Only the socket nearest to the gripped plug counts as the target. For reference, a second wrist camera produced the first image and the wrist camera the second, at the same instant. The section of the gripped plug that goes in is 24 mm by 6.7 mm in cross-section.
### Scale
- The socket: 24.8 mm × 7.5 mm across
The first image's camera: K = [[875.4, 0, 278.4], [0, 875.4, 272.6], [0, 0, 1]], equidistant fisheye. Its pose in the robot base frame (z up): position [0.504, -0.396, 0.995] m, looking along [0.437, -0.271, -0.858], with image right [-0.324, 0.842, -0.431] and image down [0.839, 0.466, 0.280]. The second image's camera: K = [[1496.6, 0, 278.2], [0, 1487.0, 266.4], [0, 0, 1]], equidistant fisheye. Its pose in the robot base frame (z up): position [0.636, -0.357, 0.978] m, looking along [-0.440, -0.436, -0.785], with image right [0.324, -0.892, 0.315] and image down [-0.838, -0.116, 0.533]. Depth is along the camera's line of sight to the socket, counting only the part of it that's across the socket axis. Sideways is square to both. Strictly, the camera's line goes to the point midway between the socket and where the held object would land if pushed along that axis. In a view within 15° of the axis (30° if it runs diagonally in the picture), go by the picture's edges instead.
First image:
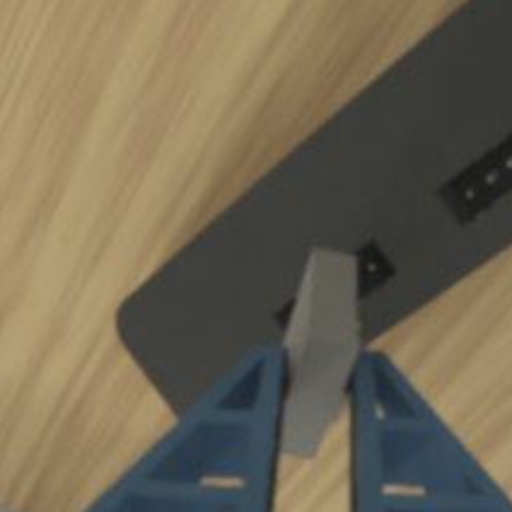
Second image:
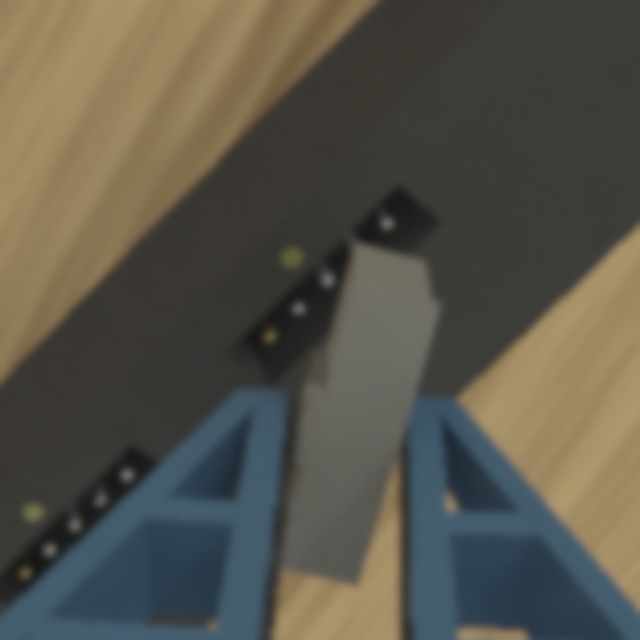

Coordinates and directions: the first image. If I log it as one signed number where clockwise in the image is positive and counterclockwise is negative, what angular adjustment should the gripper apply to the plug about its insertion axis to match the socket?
31°

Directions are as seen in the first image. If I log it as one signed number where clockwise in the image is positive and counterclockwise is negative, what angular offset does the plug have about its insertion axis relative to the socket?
-31°

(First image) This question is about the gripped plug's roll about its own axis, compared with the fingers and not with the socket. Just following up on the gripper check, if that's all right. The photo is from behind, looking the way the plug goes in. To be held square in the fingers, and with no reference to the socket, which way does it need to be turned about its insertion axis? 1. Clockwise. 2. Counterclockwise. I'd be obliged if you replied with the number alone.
2

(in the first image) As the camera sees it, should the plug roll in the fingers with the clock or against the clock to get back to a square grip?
against the clock

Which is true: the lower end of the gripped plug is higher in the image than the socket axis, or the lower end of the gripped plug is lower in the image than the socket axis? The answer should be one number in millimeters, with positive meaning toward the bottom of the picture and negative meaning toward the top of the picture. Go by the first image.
-1.8

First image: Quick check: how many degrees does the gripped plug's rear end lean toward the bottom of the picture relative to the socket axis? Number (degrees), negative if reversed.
22

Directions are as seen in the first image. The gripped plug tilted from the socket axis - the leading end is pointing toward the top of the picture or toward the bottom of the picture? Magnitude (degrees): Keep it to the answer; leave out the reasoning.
22° up

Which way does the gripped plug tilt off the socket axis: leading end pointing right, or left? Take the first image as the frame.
left

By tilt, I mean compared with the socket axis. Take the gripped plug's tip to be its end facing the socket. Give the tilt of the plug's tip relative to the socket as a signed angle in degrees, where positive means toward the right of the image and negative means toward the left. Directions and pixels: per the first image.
-20°

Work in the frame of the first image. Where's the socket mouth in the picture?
(333, 295)

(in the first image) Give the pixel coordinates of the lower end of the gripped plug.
(316, 307)

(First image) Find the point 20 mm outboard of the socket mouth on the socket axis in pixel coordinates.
(283, 335)

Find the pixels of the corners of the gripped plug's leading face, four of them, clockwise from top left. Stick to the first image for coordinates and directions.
(313, 246), (356, 255), (318, 362), (279, 354)

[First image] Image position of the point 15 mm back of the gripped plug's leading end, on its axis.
(312, 375)

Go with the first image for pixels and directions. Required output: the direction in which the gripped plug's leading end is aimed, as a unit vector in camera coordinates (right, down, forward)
[0.06, -0.64, 0.77]

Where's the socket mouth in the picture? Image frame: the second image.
(333, 288)

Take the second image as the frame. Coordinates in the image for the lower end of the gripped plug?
(357, 370)

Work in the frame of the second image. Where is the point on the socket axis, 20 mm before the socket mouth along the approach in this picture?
(408, 408)

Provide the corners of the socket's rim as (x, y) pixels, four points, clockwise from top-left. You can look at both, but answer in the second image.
(223, 355), (398, 183), (442, 222), (271, 387)

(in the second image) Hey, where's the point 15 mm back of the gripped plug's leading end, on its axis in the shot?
(356, 420)

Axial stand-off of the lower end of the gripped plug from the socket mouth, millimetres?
11.2 mm

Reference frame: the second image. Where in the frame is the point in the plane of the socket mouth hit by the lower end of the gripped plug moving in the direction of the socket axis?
(318, 305)

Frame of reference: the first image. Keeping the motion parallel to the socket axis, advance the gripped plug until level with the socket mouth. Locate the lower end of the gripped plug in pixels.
(341, 287)
